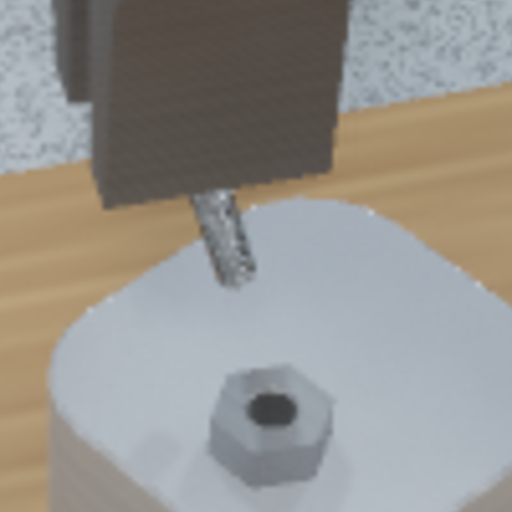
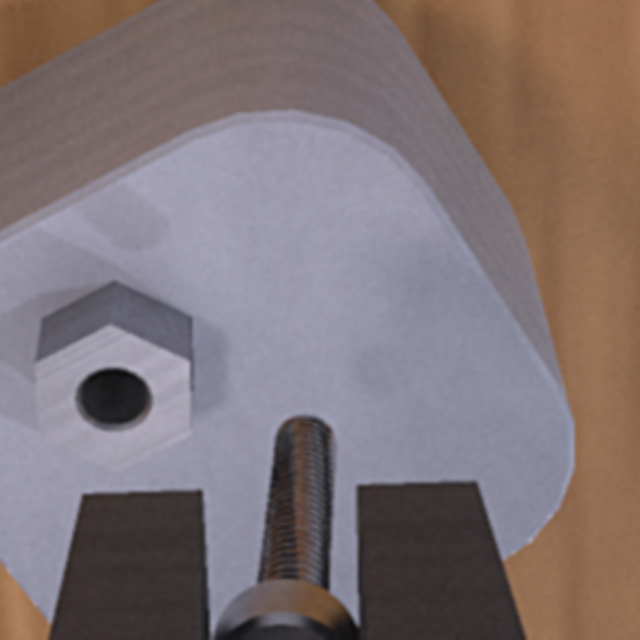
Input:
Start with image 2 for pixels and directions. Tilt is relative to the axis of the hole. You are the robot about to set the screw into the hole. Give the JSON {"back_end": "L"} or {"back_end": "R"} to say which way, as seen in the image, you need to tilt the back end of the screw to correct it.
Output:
{"back_end": "R"}
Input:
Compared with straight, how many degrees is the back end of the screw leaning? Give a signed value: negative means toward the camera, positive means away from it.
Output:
-14°
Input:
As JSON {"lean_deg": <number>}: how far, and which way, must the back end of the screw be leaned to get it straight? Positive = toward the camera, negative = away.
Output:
{"lean_deg": -14}
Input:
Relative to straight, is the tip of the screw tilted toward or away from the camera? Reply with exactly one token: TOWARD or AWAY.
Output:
AWAY
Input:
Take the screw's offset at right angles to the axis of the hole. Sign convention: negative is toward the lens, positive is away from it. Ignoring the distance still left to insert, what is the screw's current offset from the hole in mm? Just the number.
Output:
-1.0
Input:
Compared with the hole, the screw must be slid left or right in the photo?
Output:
Left
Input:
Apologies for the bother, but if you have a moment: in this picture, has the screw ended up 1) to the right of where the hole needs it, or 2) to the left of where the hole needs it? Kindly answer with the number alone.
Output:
1
